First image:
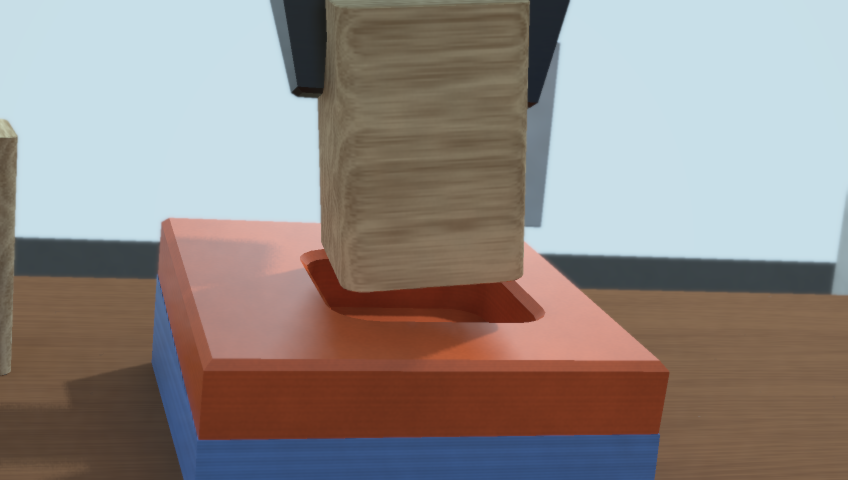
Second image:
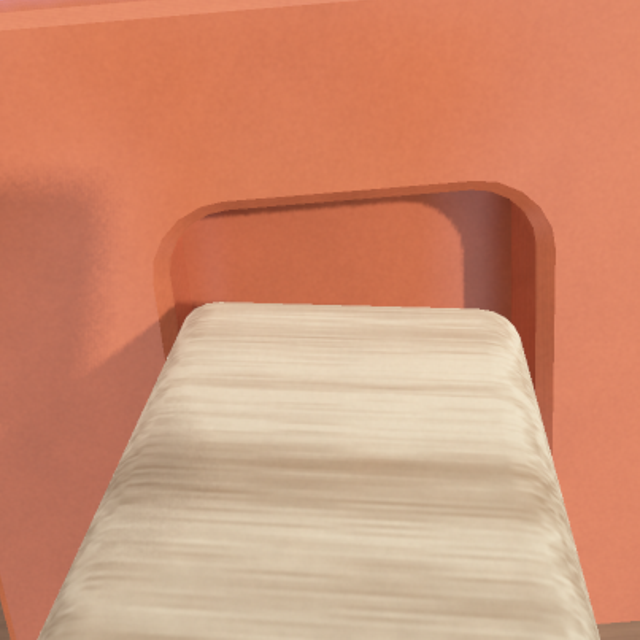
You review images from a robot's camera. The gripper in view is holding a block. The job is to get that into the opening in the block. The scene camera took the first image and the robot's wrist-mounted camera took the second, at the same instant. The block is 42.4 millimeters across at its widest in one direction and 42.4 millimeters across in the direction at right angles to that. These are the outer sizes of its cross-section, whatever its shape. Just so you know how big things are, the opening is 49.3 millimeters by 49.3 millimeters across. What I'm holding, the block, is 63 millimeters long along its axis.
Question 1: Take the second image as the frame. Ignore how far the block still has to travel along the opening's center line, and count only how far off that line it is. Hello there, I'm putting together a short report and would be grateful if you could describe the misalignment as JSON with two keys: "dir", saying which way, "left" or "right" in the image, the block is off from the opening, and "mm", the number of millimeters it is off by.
{"dir": "left", "mm": 3.0}
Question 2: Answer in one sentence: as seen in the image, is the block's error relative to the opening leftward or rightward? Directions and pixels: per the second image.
Its error is leftward.
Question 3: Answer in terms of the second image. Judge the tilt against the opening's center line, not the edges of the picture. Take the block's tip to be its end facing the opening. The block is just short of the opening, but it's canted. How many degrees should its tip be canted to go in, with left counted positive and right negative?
+7°
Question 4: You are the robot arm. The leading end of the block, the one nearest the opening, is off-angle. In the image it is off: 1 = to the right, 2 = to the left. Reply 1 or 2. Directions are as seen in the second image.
1
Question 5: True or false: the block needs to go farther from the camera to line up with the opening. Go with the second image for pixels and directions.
False
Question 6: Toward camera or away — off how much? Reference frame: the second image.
5.8 mm away from the camera.
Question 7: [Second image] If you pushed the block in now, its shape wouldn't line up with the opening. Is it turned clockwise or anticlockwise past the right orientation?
It's turned clockwise past it.
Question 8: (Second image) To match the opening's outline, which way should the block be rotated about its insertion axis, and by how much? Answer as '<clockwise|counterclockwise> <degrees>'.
counterclockwise 3
